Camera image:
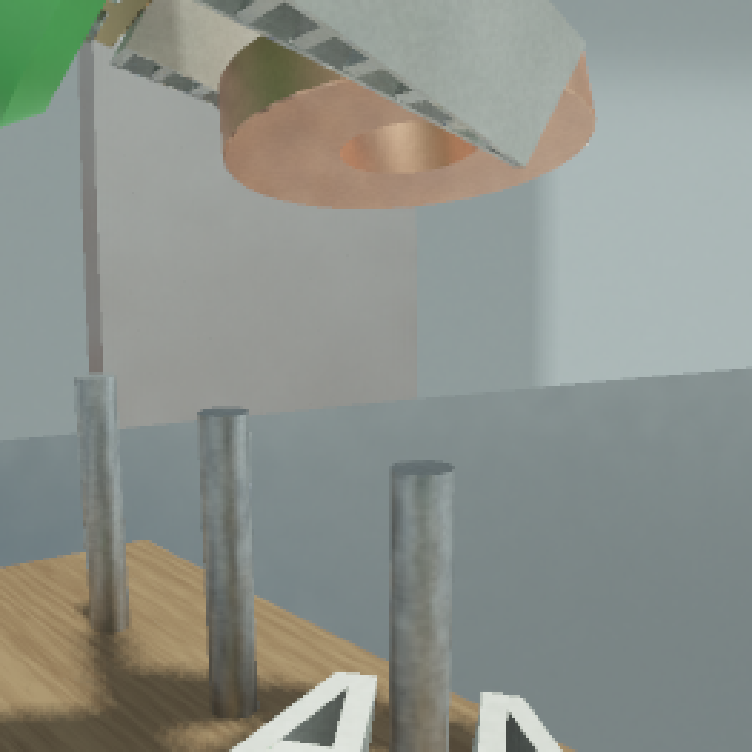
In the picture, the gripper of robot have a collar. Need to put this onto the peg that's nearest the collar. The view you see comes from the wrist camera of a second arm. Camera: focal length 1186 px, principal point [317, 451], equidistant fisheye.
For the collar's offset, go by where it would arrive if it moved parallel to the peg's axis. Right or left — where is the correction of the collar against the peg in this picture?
Right
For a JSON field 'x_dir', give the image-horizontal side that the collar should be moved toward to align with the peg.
right
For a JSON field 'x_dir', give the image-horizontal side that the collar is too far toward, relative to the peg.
left
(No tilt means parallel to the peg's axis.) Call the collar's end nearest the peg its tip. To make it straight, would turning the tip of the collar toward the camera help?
No
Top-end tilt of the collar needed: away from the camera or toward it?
The top end needs tilting 19.3° toward the camera.
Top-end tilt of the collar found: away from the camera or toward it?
The top end is tilted 19.3° away from the camera.
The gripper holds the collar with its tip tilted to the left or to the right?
The tip is tilted to the right.
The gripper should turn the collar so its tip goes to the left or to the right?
So the tip goes to the left.
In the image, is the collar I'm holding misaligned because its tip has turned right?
Yes
